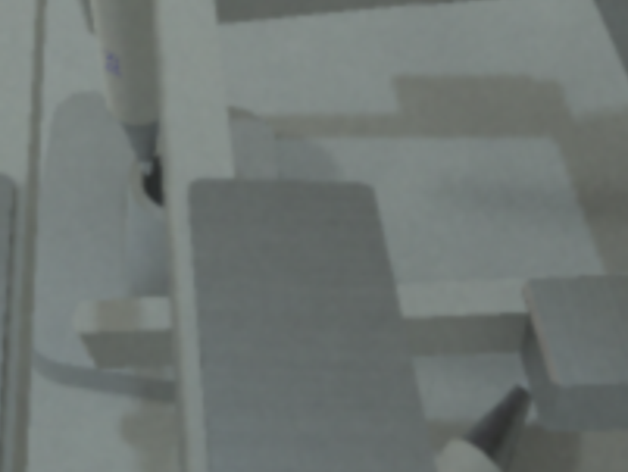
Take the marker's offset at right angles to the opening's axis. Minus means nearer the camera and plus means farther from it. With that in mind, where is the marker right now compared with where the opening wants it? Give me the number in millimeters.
-2.4 mm
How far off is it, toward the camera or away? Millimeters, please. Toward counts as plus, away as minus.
+2.4 mm
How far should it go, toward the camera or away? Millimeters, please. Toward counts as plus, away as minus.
-2.4 mm
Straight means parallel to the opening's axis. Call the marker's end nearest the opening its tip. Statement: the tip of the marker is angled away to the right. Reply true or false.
true
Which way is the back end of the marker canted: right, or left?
It's canted left.
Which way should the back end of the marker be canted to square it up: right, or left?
It should be canted right.
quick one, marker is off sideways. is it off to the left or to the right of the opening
to the left
